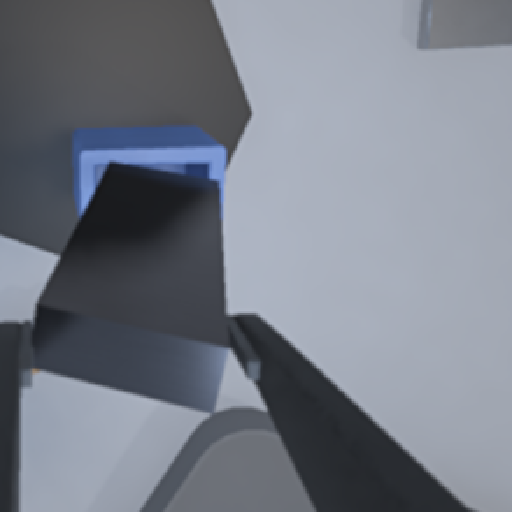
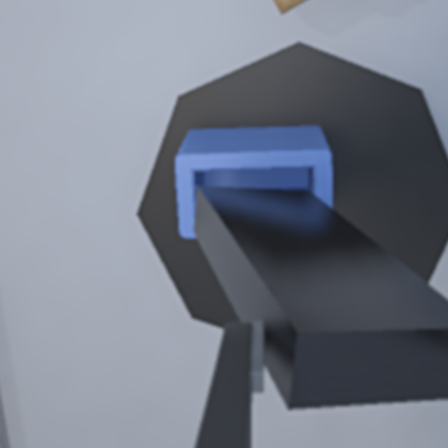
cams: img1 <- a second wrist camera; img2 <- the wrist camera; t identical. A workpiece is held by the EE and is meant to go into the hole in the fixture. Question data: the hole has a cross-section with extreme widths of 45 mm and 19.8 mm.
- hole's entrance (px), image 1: (152, 188)
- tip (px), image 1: (160, 190)
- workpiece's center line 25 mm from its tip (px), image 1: (155, 214)
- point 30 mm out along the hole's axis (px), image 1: (168, 213)
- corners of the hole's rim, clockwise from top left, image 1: (96, 166), (209, 163), (207, 210), (96, 213)
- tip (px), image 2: (252, 210)
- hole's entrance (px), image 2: (254, 194)
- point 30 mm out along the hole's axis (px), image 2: (253, 222)
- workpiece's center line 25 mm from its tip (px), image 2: (271, 231)
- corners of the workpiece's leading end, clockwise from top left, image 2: (197, 185), (309, 190), (303, 233), (193, 231)
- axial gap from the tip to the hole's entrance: 10.5 mm
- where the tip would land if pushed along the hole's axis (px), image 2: (252, 200)
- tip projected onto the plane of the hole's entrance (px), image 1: (155, 183)
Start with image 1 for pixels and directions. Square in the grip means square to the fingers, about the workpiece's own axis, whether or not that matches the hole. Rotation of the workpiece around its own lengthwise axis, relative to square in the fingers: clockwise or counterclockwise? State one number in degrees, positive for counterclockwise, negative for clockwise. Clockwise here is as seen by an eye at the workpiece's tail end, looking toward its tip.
-8
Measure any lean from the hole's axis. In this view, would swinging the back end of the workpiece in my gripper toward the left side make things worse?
Yes
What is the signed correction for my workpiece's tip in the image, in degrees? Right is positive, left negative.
-15°
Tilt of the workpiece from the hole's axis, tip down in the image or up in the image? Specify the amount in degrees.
2 deg up
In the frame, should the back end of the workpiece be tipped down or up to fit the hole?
up
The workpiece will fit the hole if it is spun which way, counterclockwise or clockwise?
counterclockwise
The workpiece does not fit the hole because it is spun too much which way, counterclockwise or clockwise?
clockwise
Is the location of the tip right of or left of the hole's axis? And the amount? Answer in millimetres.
0.8 mm right
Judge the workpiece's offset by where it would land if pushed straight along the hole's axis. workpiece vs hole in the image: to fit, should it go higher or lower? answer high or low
low
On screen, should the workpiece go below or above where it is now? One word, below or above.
below
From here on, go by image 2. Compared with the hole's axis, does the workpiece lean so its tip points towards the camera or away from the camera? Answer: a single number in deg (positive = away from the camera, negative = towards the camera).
3
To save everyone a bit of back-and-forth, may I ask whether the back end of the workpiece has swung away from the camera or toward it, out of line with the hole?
Toward
